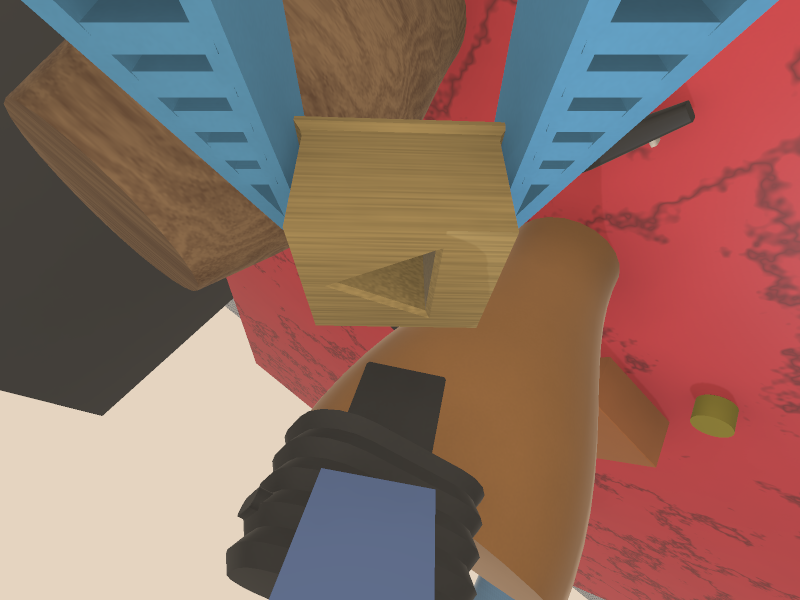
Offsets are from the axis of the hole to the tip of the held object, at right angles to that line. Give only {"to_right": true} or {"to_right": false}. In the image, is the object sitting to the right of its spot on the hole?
{"to_right": true}
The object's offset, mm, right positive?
1.4 mm
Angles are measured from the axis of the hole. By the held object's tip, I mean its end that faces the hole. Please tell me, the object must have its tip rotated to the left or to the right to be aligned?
To the left.
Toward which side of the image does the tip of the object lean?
Right
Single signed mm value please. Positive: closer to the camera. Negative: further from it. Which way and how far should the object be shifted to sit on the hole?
30.2
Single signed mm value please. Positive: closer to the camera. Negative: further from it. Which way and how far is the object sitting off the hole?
-30.2
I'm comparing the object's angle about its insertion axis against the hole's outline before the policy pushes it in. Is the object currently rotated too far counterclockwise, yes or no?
No.
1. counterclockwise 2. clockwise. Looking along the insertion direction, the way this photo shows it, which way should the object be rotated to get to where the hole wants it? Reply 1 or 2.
1
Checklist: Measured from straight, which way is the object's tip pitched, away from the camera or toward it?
The tip is pitched 17° away from the camera.
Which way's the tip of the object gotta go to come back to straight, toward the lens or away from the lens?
Toward
